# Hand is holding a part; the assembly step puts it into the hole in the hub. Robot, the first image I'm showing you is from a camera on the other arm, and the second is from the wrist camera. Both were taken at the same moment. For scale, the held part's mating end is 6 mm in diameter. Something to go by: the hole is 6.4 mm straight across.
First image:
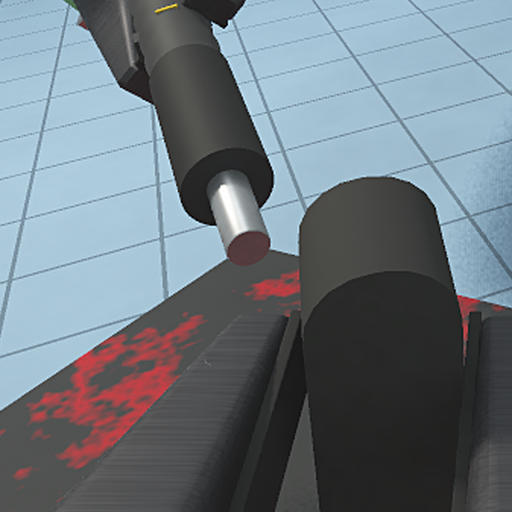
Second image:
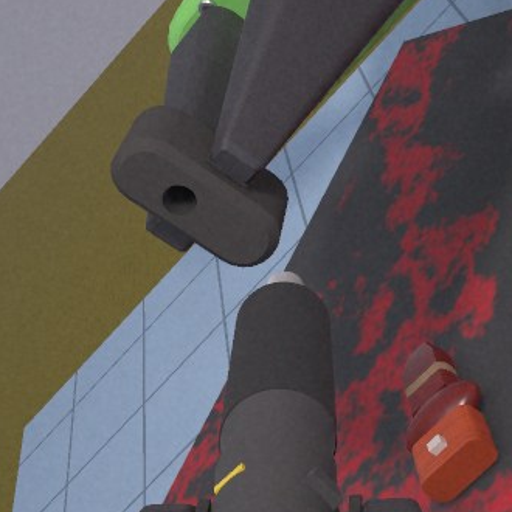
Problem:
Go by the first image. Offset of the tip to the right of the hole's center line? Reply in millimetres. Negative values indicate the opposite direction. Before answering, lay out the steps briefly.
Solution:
Tip at (248, 248), hole at (374, 278)
Gap along the axis ≈ 31.0 mm
Pushed straight in, it lands at (244, 424)
Its miss has a component of 137.8 px to the left
Scale that way ≈ 9.59 px/mm
Offset = 137.8 / 9.59 = 14.4 mm
So: -14.4

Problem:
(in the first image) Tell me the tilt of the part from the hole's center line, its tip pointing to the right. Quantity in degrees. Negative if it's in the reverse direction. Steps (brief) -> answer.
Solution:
Tip at (248, 248)
50 mm back along its center line: (188, 72)
If it were straight, that would be at (253, 74)
The difference has a component of 64.4 px to the left
At about 5.93 px/mm, that's 64.4 / 5.93 = 10.9 mm
Its tail end leans asin(10.9 / 50) = 13° that way, so its tip points to the right
So: 13

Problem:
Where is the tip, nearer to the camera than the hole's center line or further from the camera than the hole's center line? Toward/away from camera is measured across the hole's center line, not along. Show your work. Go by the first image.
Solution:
The first image: tip at (248, 248), hole at (374, 278)
The second image: tip at (284, 288), hole at (179, 200)
Let g be the gap along the axis, d the offset away from the first image's camera, and s the offset to the right in the first image
s ≈ -14.4 mm
In the first image it looks 7.0 mm out along the axis: 0.63 g - 0.77 d - 0.08 s = 7.0
In the second image it looks 20.2 mm across the axis (right is positive): 0.98 d - 0.21 s = 20.2
Solving: g = 30.7 mm, d = 17.5 mm
So: further

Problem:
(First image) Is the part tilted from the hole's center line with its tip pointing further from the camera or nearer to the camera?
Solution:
further
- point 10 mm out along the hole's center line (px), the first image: (366, 222)
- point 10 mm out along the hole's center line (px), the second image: (168, 227)
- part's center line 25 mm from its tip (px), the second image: (281, 356)
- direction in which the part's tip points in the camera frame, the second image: [-0.10, -0.25, 0.96]
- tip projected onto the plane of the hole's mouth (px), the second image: (303, 196)

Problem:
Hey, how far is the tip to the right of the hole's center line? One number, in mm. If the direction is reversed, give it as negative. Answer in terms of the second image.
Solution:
21.2

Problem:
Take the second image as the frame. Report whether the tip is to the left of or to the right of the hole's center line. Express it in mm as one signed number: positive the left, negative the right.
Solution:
-21.2
